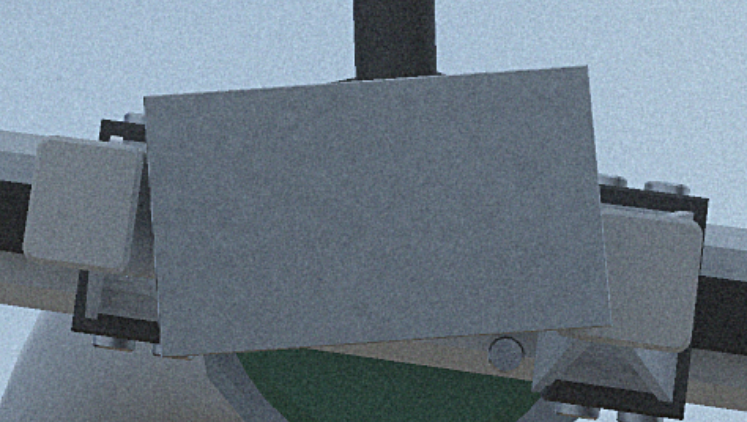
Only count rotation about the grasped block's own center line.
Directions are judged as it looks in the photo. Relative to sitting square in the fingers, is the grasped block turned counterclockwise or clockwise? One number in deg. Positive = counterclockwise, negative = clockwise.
12

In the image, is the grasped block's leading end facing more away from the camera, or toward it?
Toward
